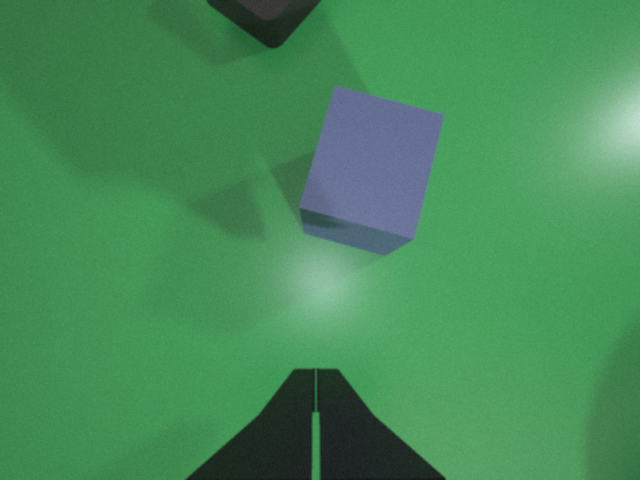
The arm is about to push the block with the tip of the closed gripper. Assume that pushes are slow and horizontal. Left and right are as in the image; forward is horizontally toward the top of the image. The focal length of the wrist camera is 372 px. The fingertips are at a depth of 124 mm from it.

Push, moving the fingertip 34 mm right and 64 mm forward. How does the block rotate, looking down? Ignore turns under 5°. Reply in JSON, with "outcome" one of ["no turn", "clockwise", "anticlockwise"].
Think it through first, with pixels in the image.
The push goes from (316, 372) to (411, 186).
In the image, it goes mostly up.
The center of mass is at (363, 182). Projected to the push's height, it's at (367, 174).
The push's line passes right of the center of mass.
Pushing up, right of the center of mass, turns it counterclockwise.
Answer: {"outcome": "anticlockwise"}

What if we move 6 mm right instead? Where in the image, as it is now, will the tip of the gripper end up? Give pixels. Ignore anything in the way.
(333, 372)
